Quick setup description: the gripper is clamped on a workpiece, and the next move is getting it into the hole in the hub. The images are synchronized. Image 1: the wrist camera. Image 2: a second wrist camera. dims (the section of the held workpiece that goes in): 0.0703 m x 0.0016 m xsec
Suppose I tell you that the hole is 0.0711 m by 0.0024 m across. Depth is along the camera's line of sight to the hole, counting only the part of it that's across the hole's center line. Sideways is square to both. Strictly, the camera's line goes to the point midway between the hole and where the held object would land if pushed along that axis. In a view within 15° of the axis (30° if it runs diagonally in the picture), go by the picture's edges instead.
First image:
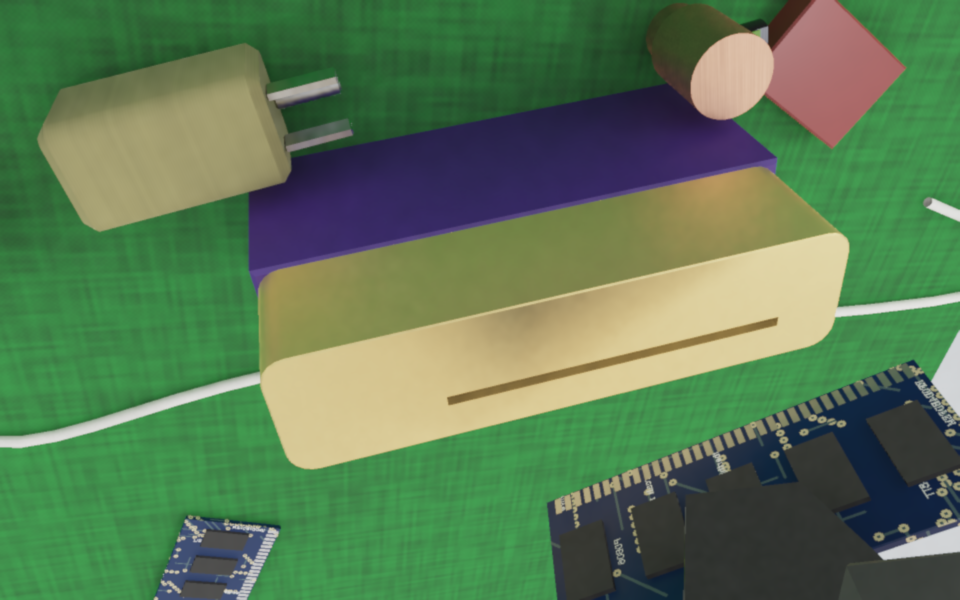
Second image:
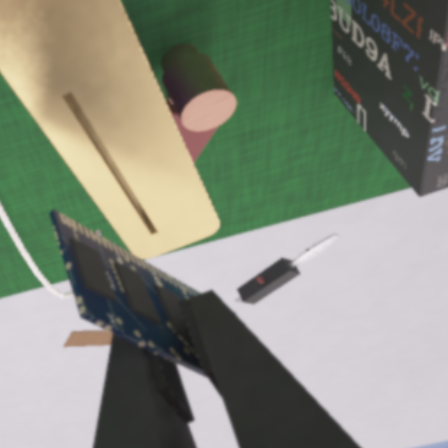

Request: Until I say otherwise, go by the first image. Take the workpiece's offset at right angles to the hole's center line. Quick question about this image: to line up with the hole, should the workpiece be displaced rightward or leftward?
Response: It should be displaced leftward.
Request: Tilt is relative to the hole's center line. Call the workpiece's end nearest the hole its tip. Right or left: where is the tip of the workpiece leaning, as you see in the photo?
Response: right
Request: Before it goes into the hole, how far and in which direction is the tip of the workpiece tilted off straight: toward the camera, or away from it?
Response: 10.6° away from the camera
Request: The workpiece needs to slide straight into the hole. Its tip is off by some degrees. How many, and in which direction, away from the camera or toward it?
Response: 10.6 degrees, away from the camera.
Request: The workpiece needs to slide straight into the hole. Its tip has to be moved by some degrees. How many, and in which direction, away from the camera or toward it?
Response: 10.6 degrees, toward the camera.
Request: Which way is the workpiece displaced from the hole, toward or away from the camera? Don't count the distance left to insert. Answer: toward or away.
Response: away
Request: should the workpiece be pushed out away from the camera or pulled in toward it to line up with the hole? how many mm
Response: pulled in toward the camera, 6 mm
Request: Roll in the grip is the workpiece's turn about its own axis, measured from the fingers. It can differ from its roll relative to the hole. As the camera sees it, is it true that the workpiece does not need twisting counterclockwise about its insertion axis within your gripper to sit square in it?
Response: Yes
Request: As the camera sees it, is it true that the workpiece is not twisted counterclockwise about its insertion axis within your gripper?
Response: No
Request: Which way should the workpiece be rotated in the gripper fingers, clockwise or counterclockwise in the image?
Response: Clockwise
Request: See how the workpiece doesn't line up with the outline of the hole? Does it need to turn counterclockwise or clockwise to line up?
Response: clockwise
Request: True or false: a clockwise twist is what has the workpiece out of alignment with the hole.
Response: False
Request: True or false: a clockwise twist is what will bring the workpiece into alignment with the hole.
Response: True
